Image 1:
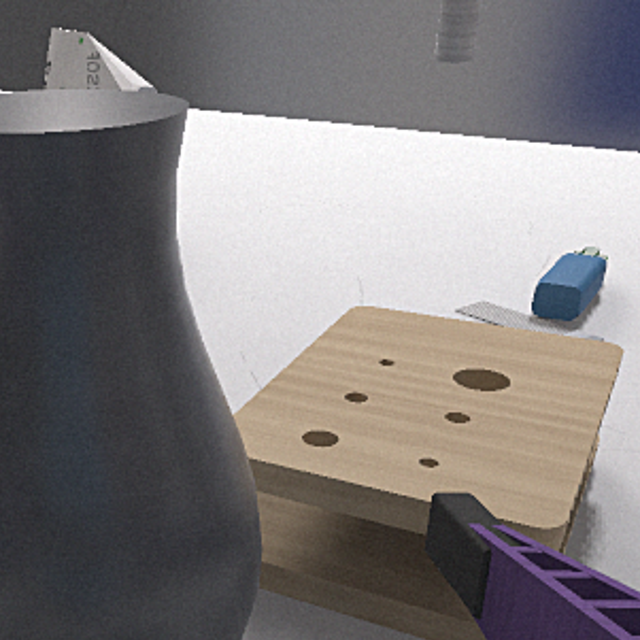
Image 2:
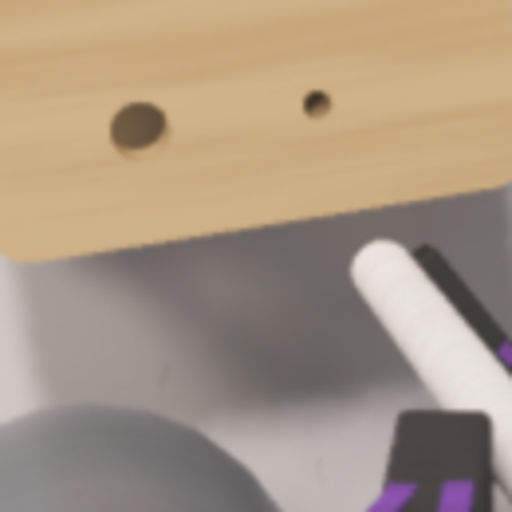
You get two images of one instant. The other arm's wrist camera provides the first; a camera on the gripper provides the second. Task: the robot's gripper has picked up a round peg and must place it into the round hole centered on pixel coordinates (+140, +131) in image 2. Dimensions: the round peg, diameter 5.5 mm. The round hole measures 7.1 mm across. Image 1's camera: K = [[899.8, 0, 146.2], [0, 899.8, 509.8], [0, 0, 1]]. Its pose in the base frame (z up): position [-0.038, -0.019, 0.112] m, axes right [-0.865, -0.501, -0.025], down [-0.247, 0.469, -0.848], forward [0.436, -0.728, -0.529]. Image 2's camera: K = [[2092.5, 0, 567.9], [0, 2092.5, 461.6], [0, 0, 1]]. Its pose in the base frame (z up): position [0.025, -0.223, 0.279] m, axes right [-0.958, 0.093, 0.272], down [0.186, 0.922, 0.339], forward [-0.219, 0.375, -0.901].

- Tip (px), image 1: [453, 61]
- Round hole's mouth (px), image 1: [320, 438]
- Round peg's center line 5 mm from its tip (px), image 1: [458, 22]
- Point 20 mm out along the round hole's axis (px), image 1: [328, 341]
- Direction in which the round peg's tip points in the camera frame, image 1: [0.02, 0.84, 0.54]
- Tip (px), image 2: [382, 270]
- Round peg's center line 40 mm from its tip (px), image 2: [491, 413]
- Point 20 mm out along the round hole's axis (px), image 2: [156, 167]
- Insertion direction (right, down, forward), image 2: [-0.27, -0.34, 0.90]
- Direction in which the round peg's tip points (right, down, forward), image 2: [-0.28, -0.34, 0.90]
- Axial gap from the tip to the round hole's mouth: 6.7 cm
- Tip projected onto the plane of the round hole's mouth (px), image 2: [275, 127]
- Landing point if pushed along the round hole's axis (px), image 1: [397, 460]

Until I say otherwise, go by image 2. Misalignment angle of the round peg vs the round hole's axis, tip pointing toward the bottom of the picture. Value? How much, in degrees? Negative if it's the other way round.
0

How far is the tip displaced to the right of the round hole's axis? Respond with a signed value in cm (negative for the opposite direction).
+1.6

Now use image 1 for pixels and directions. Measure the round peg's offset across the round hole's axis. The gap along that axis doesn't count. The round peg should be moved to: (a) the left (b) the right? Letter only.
a

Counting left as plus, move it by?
15 mm
